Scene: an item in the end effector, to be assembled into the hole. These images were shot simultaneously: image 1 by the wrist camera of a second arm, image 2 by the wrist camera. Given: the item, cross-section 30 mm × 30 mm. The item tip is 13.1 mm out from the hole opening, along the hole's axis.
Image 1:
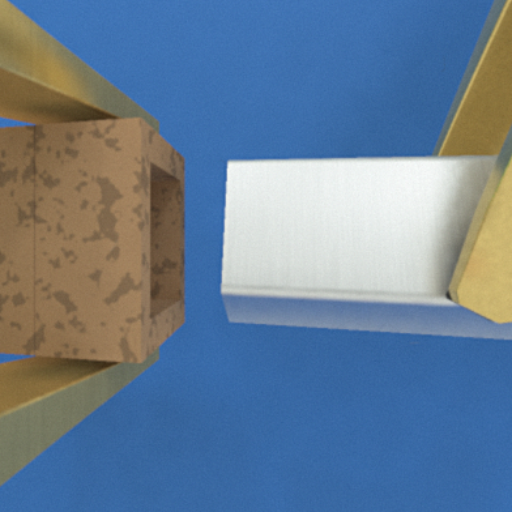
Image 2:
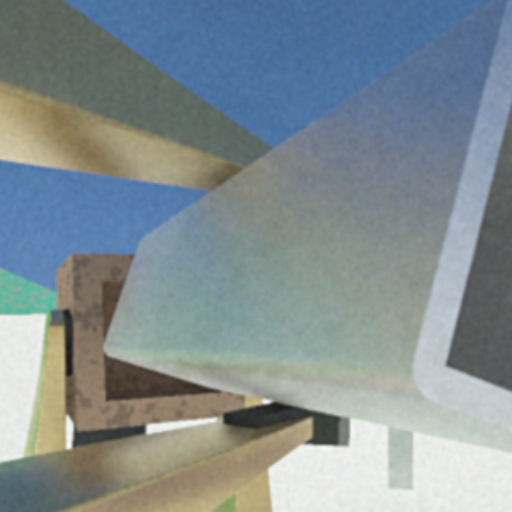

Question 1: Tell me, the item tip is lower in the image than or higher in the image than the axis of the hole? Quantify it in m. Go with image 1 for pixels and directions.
Lower, 0.001 m
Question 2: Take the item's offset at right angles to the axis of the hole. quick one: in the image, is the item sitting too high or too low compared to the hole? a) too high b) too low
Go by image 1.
b
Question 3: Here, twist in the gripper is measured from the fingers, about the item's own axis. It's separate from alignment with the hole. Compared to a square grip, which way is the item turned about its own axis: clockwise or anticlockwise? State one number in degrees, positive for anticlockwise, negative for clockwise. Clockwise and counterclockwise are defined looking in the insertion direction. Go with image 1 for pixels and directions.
-21
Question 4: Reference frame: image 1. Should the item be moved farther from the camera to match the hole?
No
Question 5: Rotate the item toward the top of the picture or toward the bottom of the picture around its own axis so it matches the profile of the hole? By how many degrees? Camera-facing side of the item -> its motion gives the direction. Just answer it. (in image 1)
Down, 21°
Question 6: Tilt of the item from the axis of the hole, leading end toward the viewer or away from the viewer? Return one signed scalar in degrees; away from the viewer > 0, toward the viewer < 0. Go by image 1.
-1
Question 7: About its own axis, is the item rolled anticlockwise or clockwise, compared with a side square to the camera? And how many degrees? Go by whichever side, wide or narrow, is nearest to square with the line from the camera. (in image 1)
Clockwise, 20°
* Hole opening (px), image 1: x=167, y=240
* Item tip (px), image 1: x=229, y=246
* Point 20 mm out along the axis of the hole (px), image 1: x=258, y=240
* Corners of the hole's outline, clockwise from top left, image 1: x=150, y=161, x=180, y=180, x=180, y=300, x=150, y=319
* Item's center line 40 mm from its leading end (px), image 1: x=422, y=251
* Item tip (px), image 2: x=181, y=313
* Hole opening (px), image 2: x=163, y=338
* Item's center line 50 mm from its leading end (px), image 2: x=263, y=302
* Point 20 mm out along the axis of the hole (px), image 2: x=183, y=340
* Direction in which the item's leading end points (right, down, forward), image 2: [-0.42, 0.02, 0.91]
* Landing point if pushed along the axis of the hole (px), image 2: x=168, y=314
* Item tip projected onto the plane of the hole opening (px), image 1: x=173, y=246
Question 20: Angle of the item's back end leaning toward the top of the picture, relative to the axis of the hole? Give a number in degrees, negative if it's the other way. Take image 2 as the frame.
1
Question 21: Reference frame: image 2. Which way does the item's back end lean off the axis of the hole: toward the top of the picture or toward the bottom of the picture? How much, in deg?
Up, 1°
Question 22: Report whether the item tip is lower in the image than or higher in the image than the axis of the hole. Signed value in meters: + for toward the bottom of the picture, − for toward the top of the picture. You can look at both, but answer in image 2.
-0.006
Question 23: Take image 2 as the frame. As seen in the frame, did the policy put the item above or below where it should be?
Above
